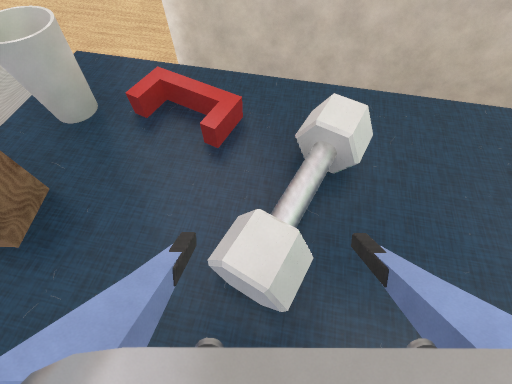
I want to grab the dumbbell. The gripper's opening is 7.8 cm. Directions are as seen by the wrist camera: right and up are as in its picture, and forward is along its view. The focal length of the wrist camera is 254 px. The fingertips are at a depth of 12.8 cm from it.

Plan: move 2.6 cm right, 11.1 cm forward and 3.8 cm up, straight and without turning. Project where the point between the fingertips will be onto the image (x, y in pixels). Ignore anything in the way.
(293, 176)

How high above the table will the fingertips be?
2.4 cm

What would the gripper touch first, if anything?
Nothing

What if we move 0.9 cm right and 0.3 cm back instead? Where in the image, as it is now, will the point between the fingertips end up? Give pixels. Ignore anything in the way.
(292, 240)

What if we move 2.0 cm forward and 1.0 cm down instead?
(271, 250)
